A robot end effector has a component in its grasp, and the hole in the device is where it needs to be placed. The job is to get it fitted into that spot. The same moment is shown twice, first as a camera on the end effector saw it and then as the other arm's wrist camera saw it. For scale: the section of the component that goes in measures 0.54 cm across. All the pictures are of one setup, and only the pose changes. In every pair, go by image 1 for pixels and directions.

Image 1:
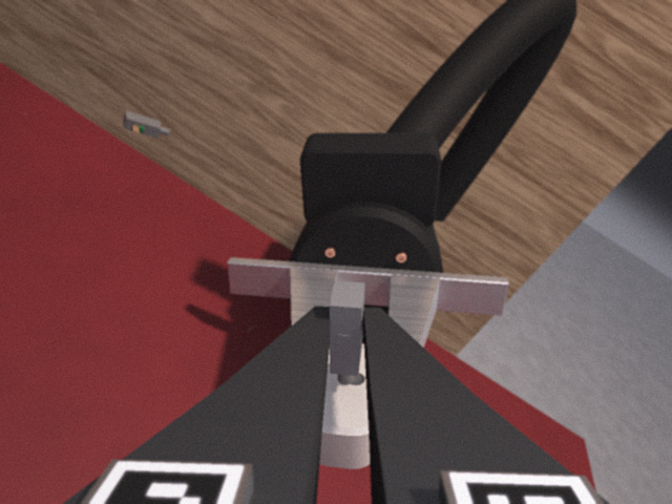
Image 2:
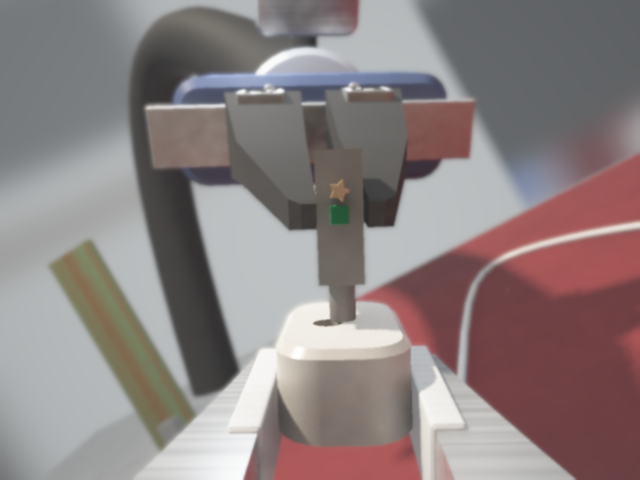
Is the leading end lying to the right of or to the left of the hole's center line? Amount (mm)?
left, 3.1 mm
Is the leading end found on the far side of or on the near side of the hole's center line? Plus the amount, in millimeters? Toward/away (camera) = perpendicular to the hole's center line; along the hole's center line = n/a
near side, 0.8 mm
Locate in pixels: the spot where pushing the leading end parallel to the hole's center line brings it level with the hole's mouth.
(345, 380)
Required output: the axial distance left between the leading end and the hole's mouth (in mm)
0.4 mm

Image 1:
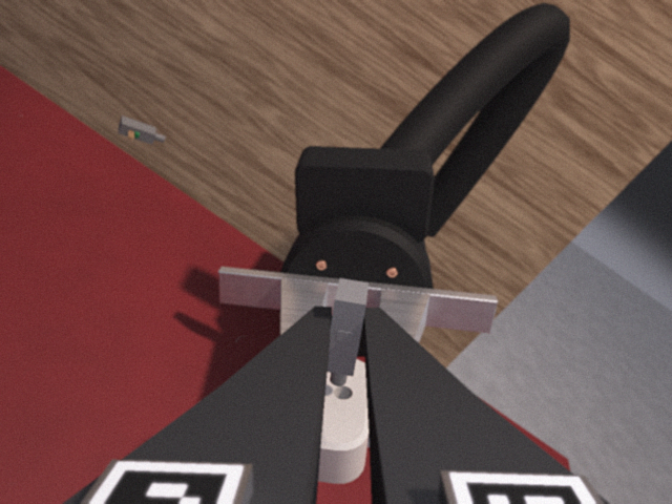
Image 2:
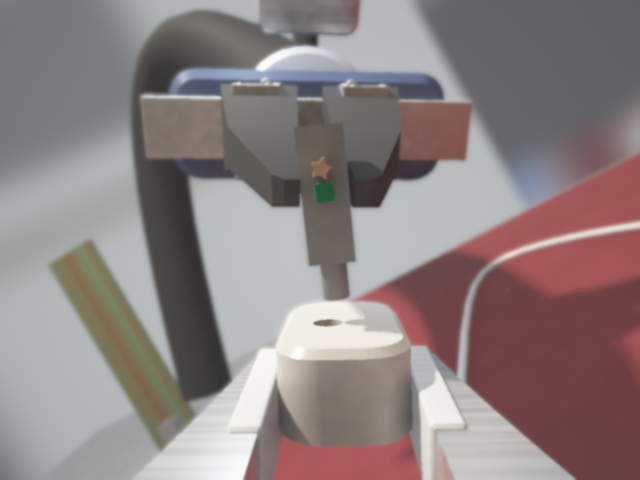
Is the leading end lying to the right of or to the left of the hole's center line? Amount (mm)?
left, 2.0 mm
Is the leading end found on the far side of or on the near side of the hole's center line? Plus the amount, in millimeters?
near side, 0.2 mm
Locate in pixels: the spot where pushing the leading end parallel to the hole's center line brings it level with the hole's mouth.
(337, 392)
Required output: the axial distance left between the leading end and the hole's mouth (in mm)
5.1 mm

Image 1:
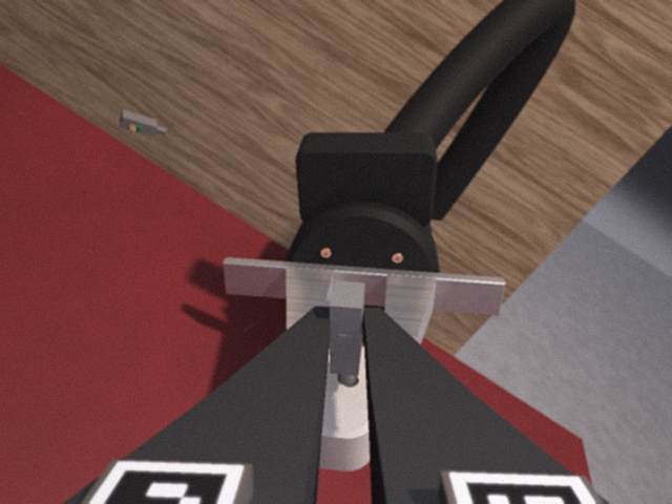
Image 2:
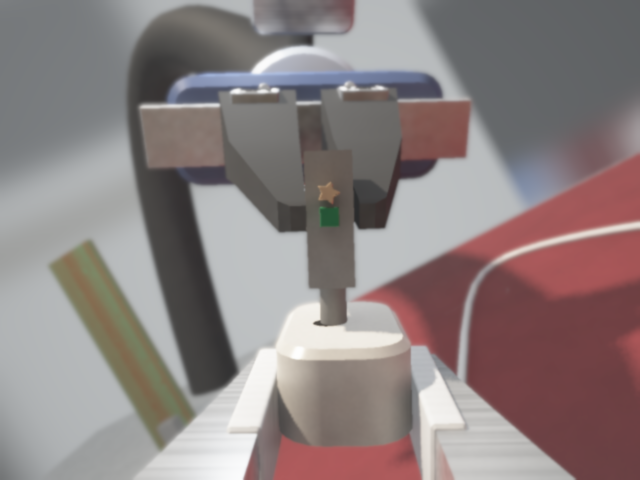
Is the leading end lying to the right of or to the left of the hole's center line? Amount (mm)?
left, 1.2 mm
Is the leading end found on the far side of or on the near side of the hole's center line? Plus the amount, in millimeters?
far side, 0.3 mm
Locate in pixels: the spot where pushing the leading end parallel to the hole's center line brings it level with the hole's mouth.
(345, 379)
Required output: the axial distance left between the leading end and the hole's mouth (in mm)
0.2 mm

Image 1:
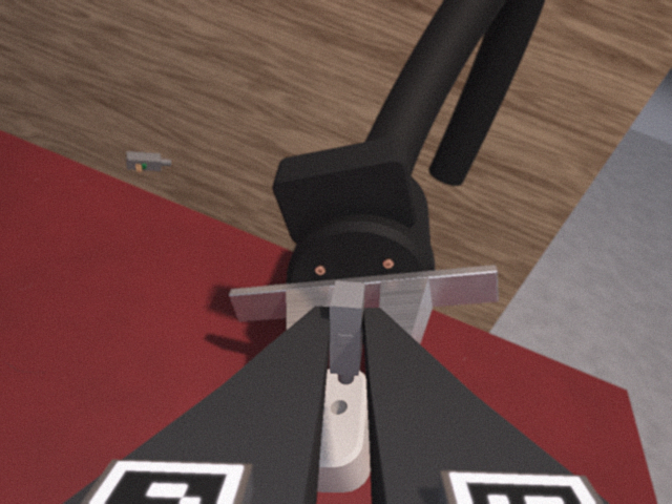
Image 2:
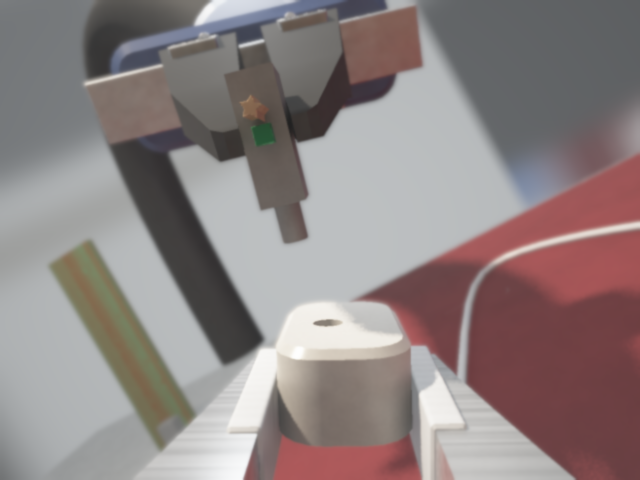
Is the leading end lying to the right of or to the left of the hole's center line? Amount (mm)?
right, 4.9 mm
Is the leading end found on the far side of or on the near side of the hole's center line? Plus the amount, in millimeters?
near side, 3.9 mm
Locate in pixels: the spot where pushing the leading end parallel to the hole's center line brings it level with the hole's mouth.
(355, 411)
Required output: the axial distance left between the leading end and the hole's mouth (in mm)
16.6 mm

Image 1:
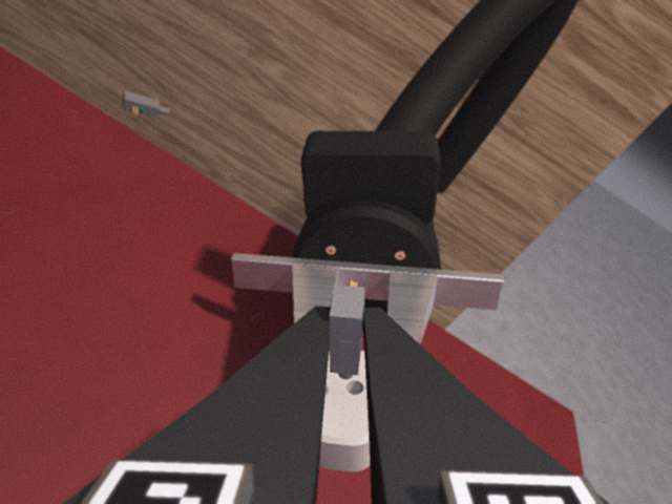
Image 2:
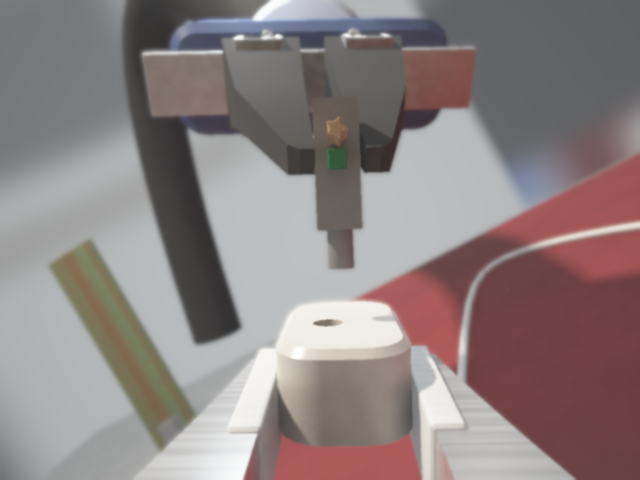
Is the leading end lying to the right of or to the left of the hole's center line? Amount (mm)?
left, 3.3 mm
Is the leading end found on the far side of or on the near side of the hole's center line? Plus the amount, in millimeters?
near side, 2.9 mm
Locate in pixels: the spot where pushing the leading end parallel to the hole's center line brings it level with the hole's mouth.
(345, 393)
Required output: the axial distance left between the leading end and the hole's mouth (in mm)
10.5 mm
